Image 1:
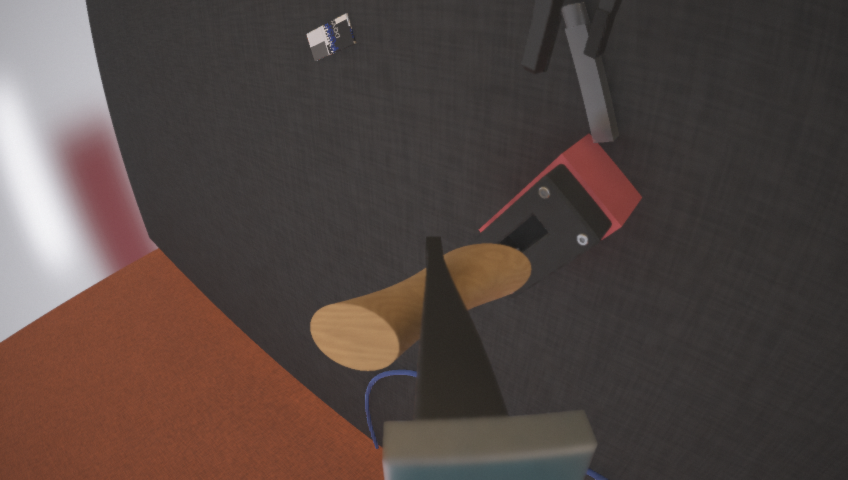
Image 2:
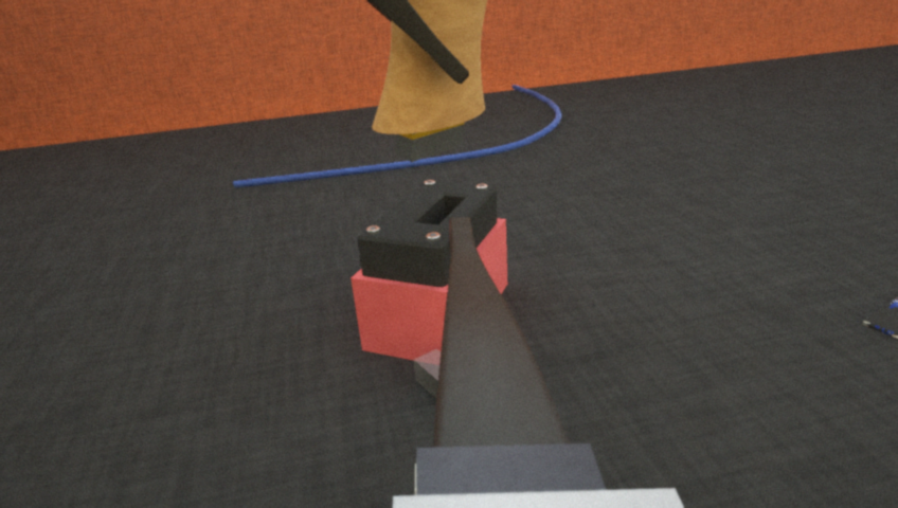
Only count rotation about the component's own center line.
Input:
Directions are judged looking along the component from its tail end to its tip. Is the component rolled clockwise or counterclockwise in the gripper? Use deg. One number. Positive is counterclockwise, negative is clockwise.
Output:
+29

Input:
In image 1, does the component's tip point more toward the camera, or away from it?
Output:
Away

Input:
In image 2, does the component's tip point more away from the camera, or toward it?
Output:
Away
